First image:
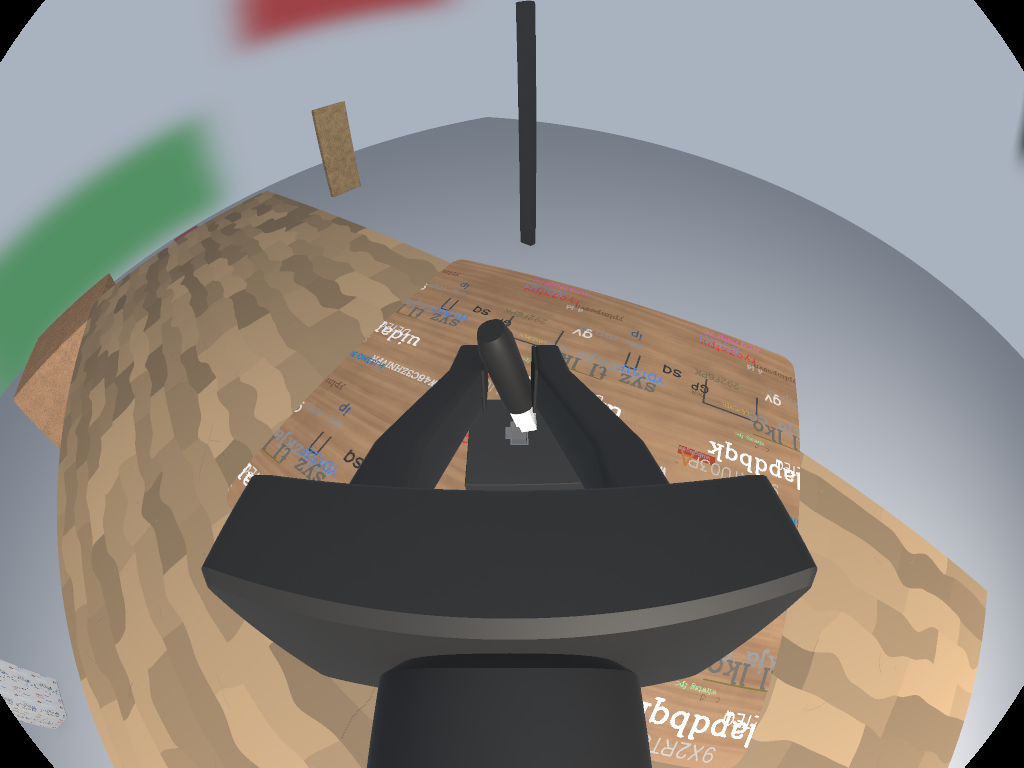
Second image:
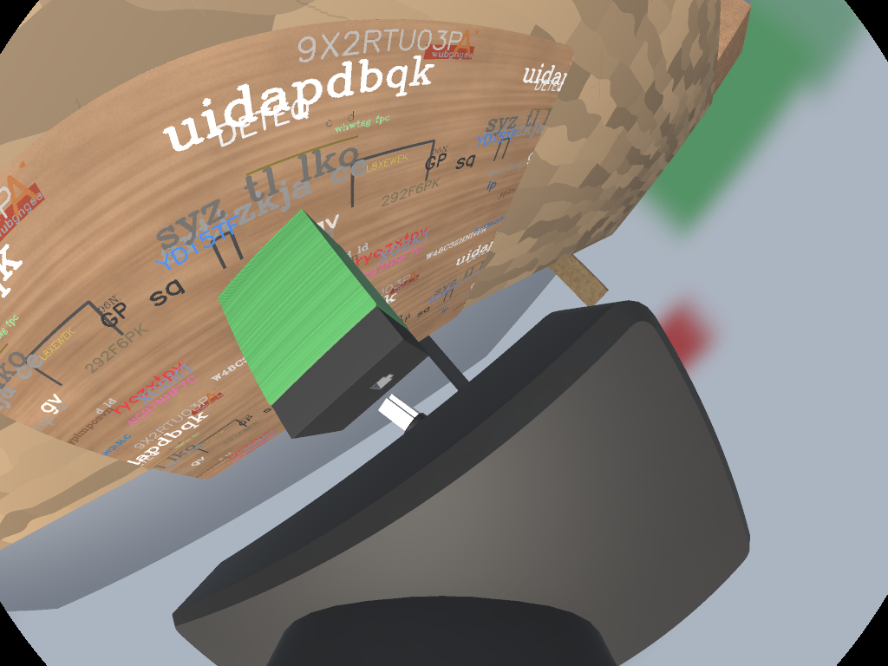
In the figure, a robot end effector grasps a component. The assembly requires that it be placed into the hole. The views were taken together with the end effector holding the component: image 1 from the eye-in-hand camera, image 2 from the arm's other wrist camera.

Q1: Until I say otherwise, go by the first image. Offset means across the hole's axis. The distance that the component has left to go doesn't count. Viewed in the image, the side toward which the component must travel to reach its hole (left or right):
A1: Left

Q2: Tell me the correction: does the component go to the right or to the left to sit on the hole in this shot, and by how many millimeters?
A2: To the left, 4.3 millimeters

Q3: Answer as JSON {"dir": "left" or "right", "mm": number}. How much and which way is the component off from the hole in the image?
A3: {"dir": "right", "mm": 4.3}

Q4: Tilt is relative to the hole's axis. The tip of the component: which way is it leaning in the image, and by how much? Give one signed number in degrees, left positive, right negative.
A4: -14.9°

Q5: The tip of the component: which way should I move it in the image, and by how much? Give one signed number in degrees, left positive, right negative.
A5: 14.9°

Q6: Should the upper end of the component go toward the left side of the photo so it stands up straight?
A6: No

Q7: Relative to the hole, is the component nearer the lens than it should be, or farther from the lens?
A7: Farther

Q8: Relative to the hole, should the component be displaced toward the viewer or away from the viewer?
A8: Toward the viewer

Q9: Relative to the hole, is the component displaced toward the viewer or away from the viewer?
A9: Away from the viewer
